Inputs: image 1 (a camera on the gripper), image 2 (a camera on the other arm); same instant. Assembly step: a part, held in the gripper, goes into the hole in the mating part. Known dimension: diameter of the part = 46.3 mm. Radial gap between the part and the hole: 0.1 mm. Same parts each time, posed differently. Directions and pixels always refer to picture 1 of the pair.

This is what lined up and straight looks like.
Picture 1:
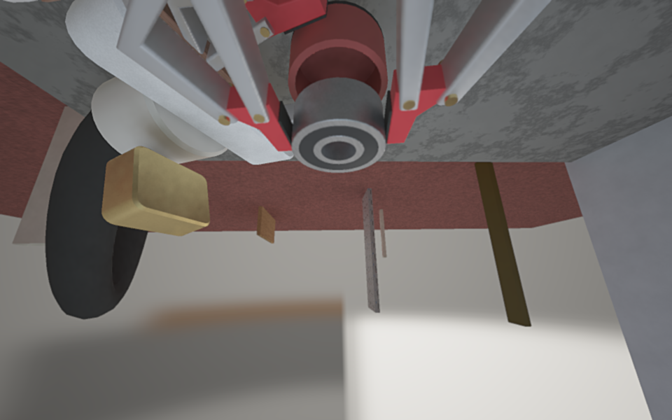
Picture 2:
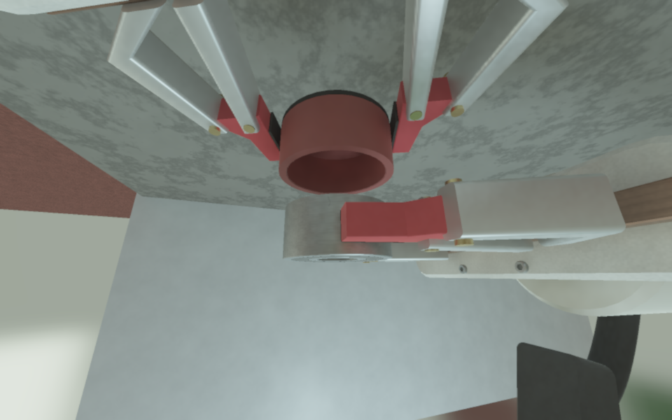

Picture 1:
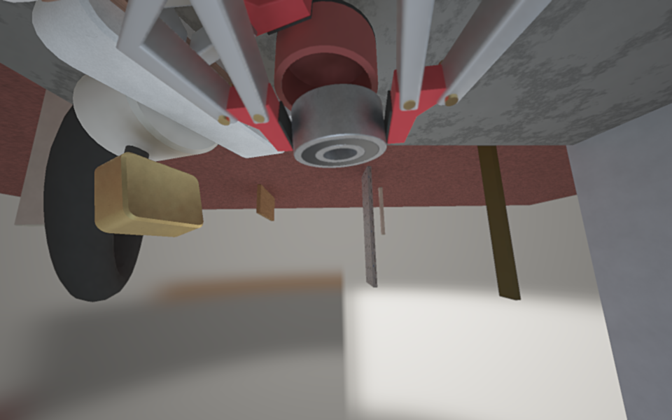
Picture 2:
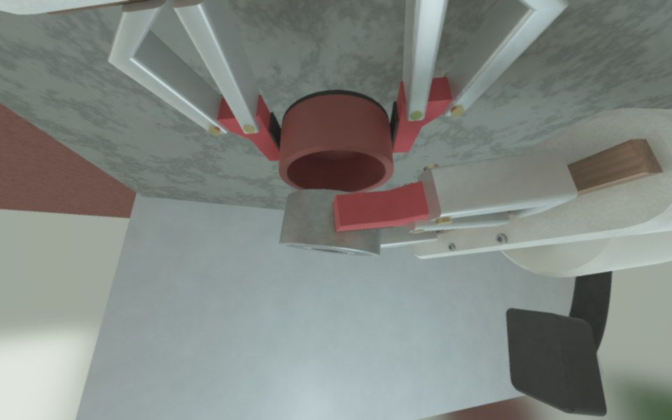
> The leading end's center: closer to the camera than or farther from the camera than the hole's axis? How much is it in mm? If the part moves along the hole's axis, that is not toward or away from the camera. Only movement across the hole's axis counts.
Closer, 1 mm
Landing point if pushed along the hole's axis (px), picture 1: (336, 91)
